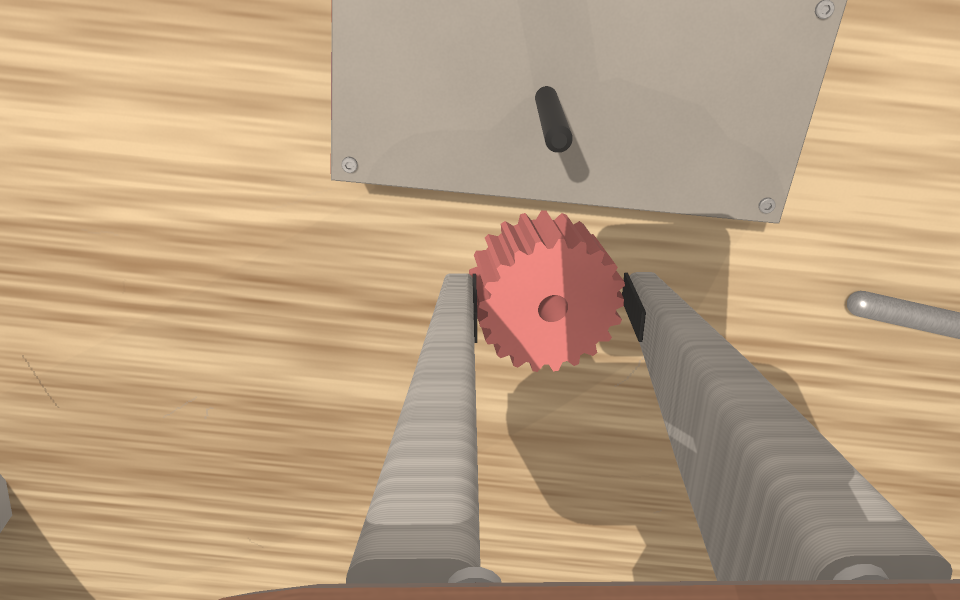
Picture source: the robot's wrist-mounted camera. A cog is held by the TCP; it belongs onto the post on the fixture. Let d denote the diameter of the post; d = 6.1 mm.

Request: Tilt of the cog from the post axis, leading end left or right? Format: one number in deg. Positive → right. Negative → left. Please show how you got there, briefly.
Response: Leading end at (536, 275)
10 mm back along its center line: (546, 295)
If it were straight, that would be at (539, 295)
The difference has a component of 7.3 px right
At about 4.65 px/mm, that's 7.3 / 4.65 = 1.6 mm
Its rear end leans asin(1.6 / 10) = 9° that way, so its leading end points left
Answer: -9

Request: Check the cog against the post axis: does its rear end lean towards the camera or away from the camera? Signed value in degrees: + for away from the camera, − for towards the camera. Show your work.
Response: If it were straight, the cog would be seen about 26° from end-on
It's seen about 29° from end-on
Its rear end leans 29 - 26 = 3° away from the camera, so its leading end points towards the camera
Answer: +3

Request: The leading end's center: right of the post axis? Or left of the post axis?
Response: Left

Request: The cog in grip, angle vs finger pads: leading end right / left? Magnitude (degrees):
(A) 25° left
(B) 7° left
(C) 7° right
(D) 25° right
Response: B

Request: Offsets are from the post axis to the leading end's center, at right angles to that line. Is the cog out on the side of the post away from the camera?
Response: Yes
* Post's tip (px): (559, 140)
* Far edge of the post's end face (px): (560, 148)
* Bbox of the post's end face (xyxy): [551, 133, 567, 148]
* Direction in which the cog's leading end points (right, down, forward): [-0.13, -0.46, 0.88]
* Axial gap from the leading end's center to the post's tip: 6.7 mm
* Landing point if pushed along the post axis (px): (535, 263)
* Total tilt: 9°
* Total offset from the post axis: 29.7 mm
